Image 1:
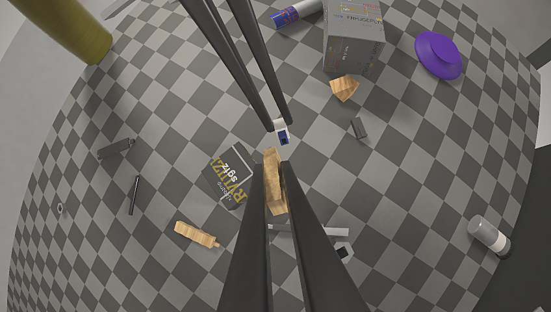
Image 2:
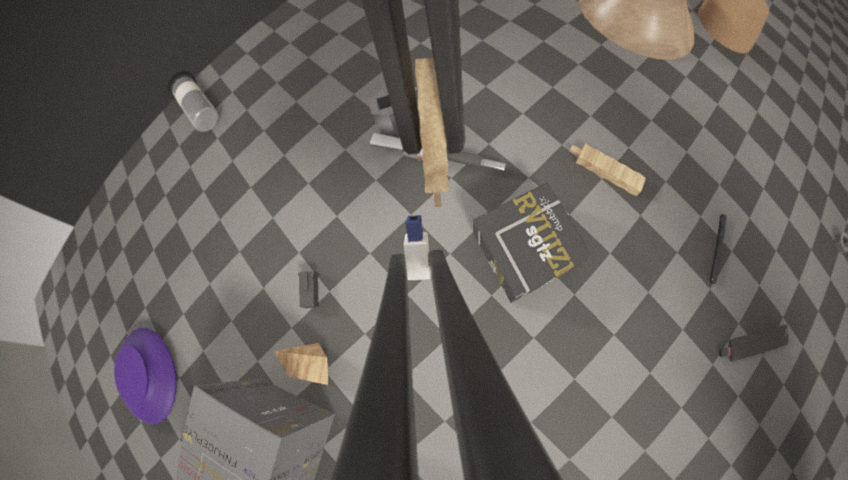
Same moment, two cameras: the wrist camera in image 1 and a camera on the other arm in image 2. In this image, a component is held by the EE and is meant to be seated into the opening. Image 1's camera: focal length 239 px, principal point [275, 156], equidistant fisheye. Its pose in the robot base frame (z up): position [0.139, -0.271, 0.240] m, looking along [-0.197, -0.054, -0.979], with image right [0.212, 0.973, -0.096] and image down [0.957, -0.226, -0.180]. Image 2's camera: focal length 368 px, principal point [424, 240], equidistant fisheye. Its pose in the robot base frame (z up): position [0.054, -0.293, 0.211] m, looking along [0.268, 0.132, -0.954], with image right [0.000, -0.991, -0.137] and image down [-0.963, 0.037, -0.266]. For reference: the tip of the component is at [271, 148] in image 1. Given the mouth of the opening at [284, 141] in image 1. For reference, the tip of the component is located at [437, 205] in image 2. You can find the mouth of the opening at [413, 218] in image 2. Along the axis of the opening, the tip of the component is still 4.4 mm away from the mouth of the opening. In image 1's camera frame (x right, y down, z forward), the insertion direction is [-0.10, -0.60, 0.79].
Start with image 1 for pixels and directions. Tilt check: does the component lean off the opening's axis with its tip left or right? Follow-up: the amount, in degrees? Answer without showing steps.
right, 1°
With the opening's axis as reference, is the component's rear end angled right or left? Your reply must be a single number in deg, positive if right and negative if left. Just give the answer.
-1
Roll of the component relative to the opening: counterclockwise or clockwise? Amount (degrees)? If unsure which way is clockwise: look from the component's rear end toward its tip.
Hard to tell from this view: probably between 9° clockwise and 42° counterclockwise. I'd look again from closer, or from another side.
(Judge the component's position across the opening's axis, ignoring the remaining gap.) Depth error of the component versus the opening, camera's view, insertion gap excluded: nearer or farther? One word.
farther
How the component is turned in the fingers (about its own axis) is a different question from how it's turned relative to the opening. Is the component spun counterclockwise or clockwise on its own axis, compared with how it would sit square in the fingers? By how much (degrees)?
Hard to tell from this view: probably between 4° counterclockwise and 55° counterclockwise. A closer look or another angle would help.
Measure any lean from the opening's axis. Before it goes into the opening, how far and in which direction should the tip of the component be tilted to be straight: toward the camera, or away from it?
2° toward the camera
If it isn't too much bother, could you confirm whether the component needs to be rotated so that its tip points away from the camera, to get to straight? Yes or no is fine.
No
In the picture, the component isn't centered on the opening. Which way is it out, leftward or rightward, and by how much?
Leftward, 9.3 mm
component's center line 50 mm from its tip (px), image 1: [277, 203]
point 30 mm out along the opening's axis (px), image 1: [290, 169]
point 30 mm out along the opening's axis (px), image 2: [404, 138]
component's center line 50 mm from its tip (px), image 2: [427, 66]
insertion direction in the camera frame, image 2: [0.09, 0.90, 0.42]
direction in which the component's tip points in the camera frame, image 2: [0.08, 0.88, 0.46]
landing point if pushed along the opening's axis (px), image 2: [438, 216]
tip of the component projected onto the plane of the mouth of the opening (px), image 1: [270, 145]
